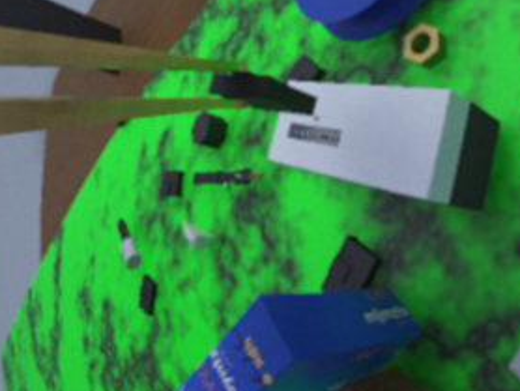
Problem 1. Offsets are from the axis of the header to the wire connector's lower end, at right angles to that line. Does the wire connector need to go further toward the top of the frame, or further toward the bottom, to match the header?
Further toward the bottom
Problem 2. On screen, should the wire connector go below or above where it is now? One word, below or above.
below
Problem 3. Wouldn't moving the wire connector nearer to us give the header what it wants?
No
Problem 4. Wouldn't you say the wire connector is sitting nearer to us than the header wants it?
Yes
